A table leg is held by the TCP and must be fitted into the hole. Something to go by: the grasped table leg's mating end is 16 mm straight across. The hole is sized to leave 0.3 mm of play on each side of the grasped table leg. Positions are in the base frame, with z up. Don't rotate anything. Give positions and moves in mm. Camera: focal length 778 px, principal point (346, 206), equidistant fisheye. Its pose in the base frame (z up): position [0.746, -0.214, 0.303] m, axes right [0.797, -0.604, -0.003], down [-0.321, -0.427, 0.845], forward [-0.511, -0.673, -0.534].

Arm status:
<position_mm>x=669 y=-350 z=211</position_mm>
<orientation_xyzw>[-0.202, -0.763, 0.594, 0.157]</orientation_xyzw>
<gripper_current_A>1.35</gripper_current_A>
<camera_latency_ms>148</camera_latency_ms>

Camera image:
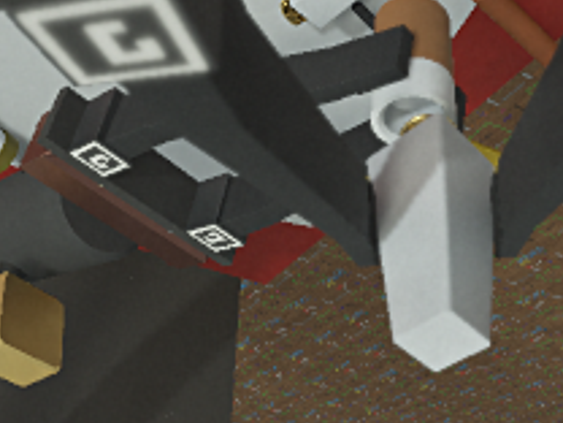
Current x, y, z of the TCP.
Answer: x=669 y=-350 z=211
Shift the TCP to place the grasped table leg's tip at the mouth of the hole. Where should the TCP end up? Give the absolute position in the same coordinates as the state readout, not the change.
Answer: x=664 y=-350 z=204
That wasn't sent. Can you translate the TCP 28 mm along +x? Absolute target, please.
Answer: x=697 y=-350 z=211
